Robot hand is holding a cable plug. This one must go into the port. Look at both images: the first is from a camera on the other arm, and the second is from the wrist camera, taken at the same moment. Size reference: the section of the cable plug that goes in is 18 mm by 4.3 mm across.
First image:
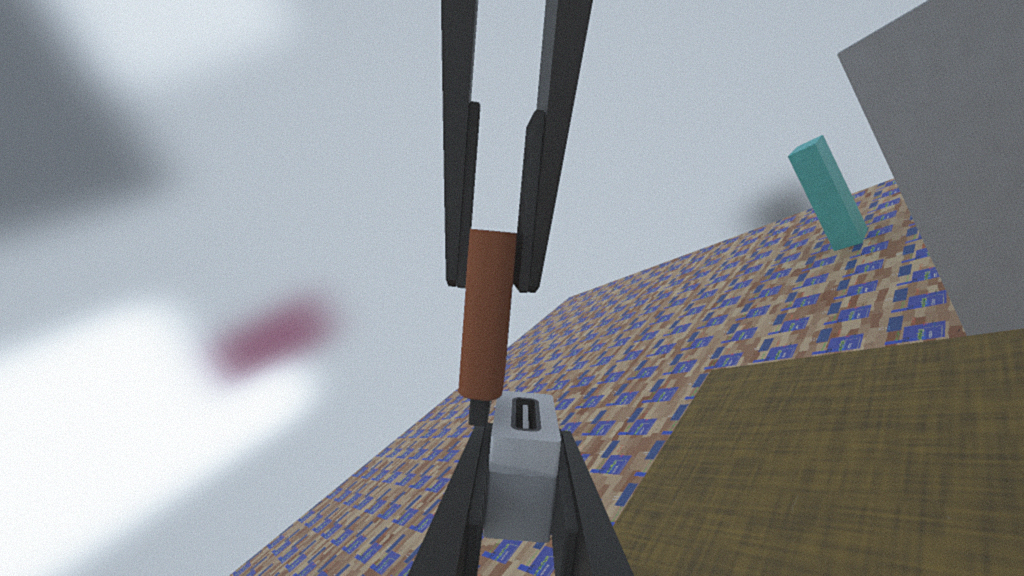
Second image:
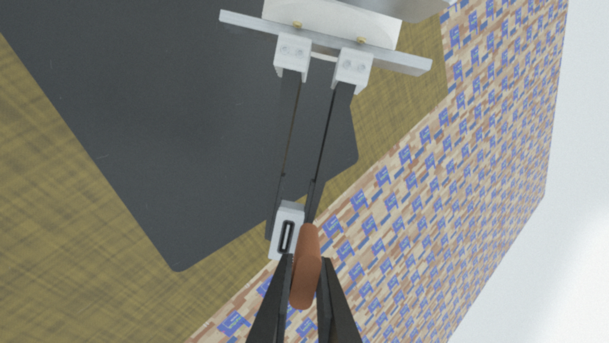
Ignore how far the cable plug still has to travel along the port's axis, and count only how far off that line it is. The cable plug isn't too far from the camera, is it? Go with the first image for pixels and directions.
No, it isn't.

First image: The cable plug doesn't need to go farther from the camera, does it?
Yes, it does.

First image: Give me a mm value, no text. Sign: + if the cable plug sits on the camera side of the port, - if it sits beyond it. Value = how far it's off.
1.3

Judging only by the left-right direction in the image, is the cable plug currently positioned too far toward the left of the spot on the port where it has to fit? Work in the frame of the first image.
Yes

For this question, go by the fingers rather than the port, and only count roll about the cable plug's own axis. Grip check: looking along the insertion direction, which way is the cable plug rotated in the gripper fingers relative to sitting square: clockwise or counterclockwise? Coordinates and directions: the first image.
Clockwise
